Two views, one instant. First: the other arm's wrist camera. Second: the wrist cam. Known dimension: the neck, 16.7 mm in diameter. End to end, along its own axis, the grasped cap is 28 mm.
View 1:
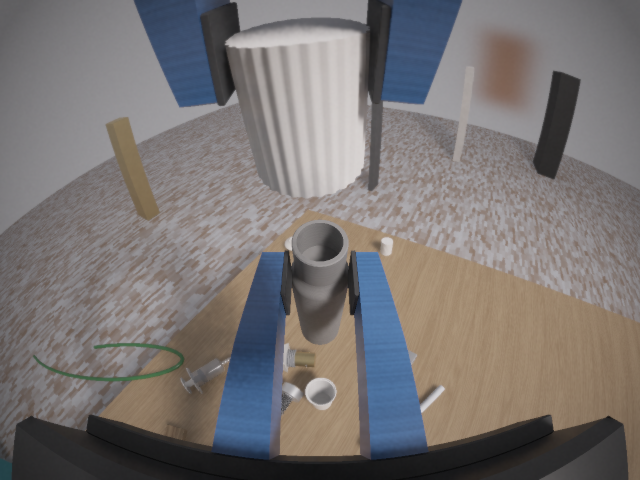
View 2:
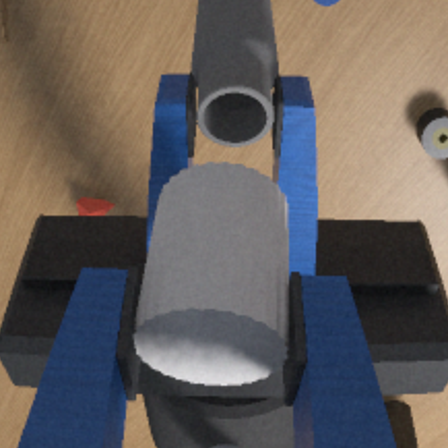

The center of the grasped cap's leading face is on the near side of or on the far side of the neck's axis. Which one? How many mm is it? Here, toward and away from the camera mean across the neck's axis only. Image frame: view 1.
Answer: 1.6 mm to the far side
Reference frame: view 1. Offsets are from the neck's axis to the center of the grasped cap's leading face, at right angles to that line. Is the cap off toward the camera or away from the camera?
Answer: away from the camera
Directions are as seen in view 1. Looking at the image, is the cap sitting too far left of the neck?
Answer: Yes
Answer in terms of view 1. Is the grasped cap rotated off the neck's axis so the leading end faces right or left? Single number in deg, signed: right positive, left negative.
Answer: +3
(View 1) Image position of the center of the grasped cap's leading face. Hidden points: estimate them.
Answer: (310, 159)
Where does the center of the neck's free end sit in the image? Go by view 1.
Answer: (320, 241)
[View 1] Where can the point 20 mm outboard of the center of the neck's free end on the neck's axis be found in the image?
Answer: (320, 192)
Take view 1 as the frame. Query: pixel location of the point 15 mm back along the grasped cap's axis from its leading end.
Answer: (303, 97)
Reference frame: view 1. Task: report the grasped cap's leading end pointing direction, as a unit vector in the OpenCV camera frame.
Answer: [0.05, 0.57, 0.82]
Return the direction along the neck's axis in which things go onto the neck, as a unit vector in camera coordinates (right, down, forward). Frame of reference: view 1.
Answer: [0.00, 0.57, 0.82]
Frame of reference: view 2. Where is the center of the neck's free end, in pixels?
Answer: (235, 118)
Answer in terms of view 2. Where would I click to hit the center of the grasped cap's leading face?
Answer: (223, 210)
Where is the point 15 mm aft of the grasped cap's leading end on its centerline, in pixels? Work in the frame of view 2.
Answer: (216, 278)
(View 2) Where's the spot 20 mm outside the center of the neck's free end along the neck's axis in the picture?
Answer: (235, 183)
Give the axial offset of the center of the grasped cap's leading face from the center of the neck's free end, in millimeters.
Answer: 28.4
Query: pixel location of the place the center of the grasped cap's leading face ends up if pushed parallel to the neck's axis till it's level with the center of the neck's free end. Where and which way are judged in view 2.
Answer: (225, 112)
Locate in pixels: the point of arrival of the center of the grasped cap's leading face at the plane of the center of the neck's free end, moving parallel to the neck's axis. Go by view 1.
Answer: (312, 236)
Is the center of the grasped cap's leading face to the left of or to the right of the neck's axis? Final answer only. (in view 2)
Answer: left
